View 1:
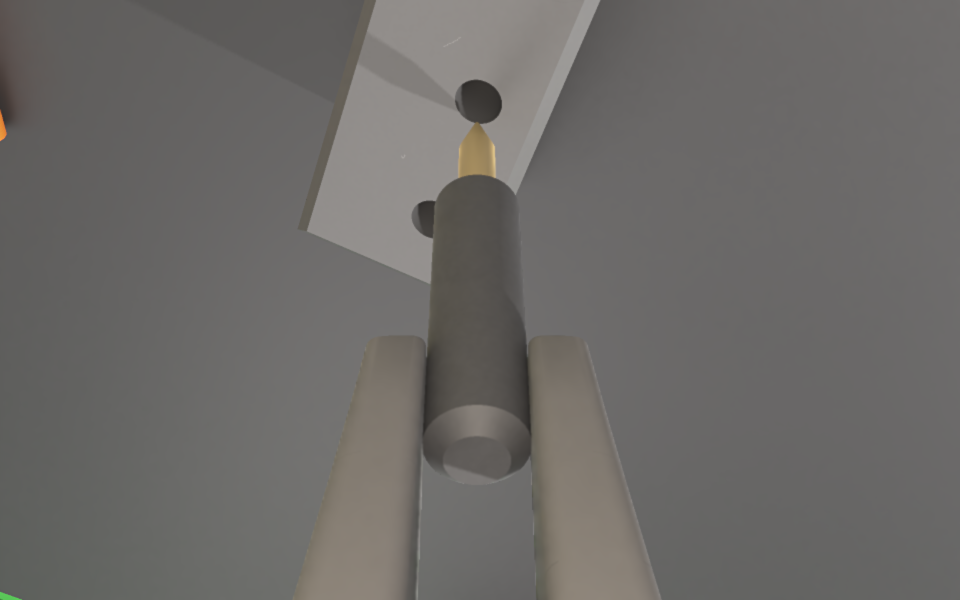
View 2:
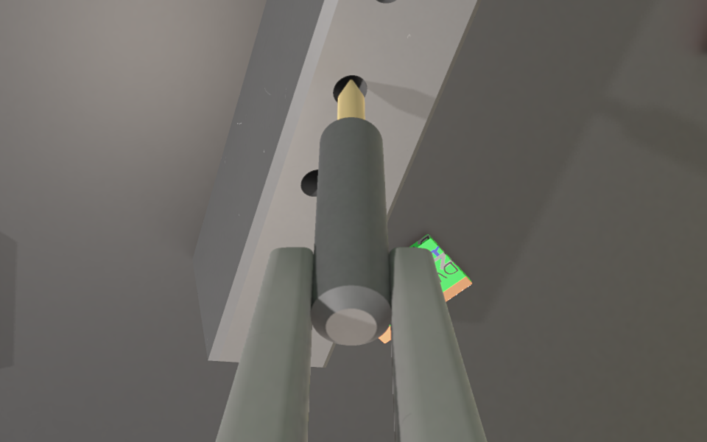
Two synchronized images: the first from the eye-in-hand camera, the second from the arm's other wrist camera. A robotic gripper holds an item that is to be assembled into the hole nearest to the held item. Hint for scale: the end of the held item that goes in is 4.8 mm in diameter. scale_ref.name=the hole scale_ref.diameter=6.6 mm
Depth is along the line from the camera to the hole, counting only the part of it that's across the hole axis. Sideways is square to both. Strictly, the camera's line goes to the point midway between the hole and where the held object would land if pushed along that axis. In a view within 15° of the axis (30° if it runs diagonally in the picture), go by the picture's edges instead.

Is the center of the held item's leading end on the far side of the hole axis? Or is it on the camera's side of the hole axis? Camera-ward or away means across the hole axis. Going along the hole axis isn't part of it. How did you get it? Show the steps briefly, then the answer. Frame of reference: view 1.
View 1: tip at [476, 124], hole at [478, 102]
View 2: tip at [351, 81], hole at [350, 91]
Let g be the gap along the axis, d the offset away from view 1's camera, and s the offset to the right in view 1
s ≈ 1.2 mm
In view 1 it looks 2.8 mm out along the axis: 0.5 g + 0.87 d - 0.01 s = 2.8
In view 2 it looks -1.5 mm out along the axis: 0.53 g - 0.57 d - 0.62 s = -1.5
Solving: g = 1.3 mm, d = 2.5 mm
=> far side

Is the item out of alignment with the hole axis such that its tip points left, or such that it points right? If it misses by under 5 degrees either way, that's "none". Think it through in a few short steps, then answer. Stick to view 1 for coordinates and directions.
Tip at [476, 124]
50 mm back along its center line: [477, 360]
If it were straight, that would be at [362, 346]
The difference has a component of 107.0 px right
At about 9.71 px/mm, that's 107.0 / 9.71 = 11.0 mm
Its tail end leans asin(11.0 / 50) = 13° that way, so its tip points left
=> left

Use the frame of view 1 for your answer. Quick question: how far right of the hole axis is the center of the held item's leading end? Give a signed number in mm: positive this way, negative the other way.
+1.2

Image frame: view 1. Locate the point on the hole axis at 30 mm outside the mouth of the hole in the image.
[417, 216]

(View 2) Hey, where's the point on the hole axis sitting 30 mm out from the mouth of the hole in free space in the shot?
[394, 180]

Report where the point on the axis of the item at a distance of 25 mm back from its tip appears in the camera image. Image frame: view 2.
[351, 155]

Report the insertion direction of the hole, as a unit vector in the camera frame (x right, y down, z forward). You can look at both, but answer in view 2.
[-0.24, -0.59, 0.77]

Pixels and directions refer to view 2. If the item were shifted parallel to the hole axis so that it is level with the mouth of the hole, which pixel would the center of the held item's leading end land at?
[349, 78]

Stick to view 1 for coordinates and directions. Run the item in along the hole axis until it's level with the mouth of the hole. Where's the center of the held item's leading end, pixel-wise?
[479, 120]

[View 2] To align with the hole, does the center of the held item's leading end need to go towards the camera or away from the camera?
away
